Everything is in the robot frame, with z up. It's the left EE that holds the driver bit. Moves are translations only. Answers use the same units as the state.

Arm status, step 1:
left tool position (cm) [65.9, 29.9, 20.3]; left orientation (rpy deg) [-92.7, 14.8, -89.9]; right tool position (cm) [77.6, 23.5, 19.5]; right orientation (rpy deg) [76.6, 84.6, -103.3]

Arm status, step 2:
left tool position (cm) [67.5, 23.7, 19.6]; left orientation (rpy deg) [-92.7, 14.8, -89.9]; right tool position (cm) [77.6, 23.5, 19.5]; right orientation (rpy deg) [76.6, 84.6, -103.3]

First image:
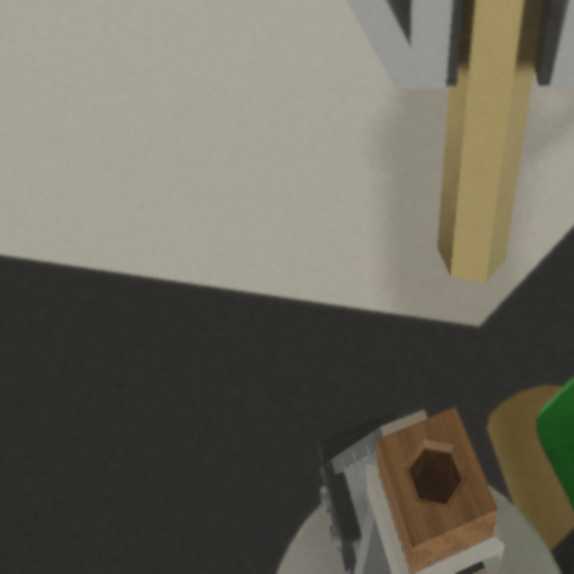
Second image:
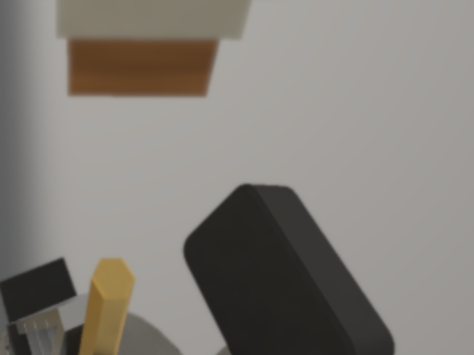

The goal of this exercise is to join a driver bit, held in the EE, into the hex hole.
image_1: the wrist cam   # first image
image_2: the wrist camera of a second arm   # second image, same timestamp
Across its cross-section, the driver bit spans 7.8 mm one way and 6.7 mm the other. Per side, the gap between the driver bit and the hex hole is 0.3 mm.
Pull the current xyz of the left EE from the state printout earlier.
[67.5, 23.7, 19.6]
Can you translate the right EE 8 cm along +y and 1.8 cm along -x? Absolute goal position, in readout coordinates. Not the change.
[75.8, 31.5, 19.5]
